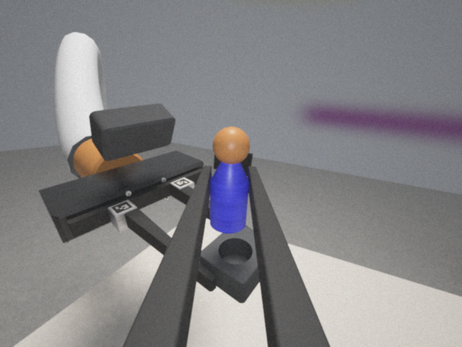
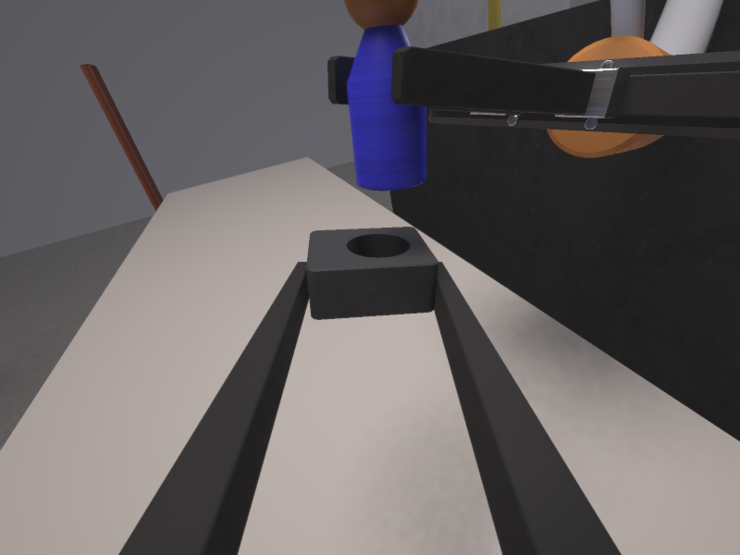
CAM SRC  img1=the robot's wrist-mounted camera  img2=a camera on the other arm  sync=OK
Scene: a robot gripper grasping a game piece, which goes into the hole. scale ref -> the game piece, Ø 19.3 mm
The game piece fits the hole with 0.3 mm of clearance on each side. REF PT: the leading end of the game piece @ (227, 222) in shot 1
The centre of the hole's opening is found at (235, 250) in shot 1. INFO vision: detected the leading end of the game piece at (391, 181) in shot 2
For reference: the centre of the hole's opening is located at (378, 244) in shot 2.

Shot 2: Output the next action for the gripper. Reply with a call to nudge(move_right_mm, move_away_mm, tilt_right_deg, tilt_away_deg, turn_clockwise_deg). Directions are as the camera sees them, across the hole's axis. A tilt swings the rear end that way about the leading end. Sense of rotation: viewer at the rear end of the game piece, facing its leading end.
nudge(-3.5, 2.9, 4, 2, 0)
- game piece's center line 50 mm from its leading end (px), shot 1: (232, 129)
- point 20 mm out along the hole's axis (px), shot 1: (236, 222)
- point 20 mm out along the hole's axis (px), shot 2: (378, 179)
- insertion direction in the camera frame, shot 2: [0.00, 0.89, 0.46]
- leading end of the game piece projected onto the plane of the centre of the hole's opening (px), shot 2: (389, 248)
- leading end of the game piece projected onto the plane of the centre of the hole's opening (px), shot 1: (227, 250)
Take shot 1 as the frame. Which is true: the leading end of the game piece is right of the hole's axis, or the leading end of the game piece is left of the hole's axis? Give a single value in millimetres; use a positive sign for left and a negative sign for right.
4.5
